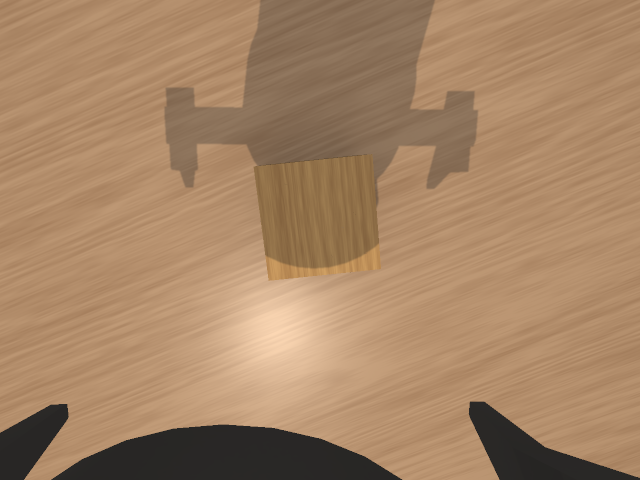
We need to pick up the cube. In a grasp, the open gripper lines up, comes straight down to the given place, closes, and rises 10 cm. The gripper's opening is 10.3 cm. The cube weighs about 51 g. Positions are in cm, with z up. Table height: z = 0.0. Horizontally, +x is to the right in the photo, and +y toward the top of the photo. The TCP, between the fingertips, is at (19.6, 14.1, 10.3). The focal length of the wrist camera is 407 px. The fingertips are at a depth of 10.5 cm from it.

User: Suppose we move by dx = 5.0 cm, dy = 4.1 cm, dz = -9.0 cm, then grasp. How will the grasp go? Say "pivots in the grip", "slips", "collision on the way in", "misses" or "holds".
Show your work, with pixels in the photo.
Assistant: Open fingertips: (283, 207) and (507, 208)
Their height above the table: 1.2 cm
Way in: a finger hits the cube at (278, 222).
Answer: collision on the way in

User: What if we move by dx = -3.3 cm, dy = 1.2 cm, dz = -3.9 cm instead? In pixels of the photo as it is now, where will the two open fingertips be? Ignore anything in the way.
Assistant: (31, 311) and (333, 310)

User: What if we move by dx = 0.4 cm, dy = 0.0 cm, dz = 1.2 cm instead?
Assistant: (56, 441) and (505, 437)

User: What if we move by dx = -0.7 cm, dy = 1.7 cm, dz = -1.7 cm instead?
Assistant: (70, 322) and (428, 322)

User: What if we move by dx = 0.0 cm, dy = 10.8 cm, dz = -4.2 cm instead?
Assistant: (105, 5) and (442, 10)

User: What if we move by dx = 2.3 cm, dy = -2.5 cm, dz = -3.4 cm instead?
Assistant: (200, 413) and (491, 411)

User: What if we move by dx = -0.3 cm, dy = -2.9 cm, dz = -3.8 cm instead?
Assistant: (130, 417) and (414, 415)

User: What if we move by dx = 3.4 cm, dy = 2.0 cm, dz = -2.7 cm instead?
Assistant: (220, 297) and (547, 297)
